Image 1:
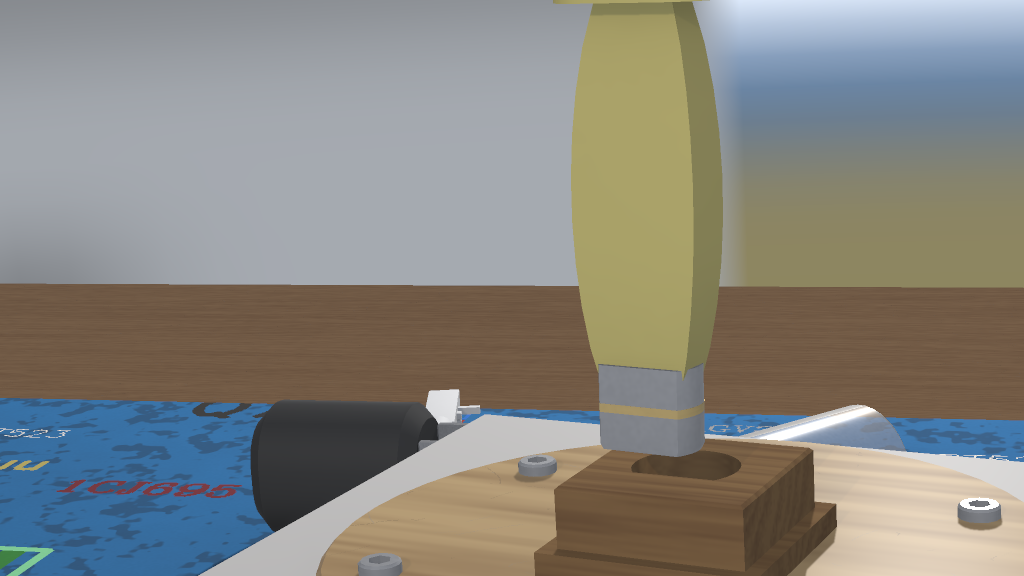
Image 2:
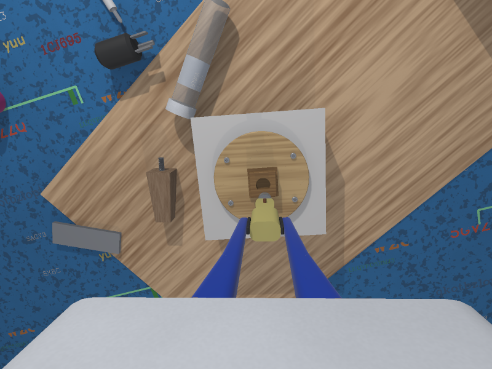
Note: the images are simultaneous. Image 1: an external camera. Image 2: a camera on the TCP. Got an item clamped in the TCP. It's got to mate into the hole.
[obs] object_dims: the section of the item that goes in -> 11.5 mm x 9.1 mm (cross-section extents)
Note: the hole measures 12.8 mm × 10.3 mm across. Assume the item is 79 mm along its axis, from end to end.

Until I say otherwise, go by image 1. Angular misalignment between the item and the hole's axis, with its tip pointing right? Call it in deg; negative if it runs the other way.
-1
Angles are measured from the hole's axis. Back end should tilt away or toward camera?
toward
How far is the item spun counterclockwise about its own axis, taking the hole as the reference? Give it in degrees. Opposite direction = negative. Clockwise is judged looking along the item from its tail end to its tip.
-3
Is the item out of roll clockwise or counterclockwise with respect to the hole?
Clockwise
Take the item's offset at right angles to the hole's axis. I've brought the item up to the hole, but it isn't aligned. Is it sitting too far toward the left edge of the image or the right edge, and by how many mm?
The left edge, 3.7 mm
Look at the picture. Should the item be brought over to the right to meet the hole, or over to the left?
right
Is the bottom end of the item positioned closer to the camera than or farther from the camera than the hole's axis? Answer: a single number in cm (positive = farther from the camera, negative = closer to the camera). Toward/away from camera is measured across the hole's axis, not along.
-1.04
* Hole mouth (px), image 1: (686, 466)
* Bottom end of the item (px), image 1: (652, 446)
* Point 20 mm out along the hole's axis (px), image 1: (679, 298)
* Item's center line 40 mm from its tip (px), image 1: (644, 84)
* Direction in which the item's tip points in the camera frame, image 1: [0.03, 0.98, 0.17]
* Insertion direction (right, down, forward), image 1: [0.06, 0.98, 0.21]
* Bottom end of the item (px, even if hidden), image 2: (264, 198)
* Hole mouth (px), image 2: (263, 184)
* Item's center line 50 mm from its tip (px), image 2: (265, 216)
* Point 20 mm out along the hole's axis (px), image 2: (263, 191)
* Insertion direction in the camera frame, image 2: [0.03, -0.25, 0.97]
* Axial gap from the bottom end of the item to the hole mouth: 0.57 cm
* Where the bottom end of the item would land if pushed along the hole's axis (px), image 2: (264, 196)
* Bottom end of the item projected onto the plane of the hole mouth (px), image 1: (654, 495)
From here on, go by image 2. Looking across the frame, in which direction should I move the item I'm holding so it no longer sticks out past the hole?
To the left.
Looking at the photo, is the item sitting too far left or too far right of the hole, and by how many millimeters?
Too far right, 1.4 mm
